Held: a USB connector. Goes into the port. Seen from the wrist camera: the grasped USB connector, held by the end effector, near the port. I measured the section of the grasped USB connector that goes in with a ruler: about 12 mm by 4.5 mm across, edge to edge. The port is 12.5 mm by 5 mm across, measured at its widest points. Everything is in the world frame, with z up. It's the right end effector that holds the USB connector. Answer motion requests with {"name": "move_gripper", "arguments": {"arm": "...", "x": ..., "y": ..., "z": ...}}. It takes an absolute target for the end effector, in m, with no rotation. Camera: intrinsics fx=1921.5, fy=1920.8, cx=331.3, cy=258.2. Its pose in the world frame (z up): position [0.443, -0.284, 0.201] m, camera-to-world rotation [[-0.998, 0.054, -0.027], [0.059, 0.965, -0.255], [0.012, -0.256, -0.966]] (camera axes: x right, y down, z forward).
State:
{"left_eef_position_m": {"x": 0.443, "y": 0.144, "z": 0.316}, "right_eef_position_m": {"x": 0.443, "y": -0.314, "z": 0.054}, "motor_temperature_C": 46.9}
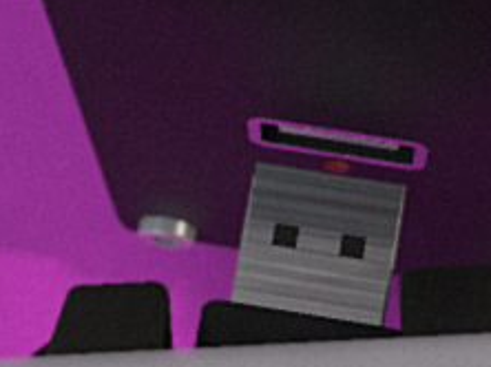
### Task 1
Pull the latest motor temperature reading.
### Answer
46.9 C
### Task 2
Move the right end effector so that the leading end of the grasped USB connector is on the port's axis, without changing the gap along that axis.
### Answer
{"name": "move_gripper", "arguments": {"arm": "right", "x": 0.443, "y": -0.314, "z": 0.054}}
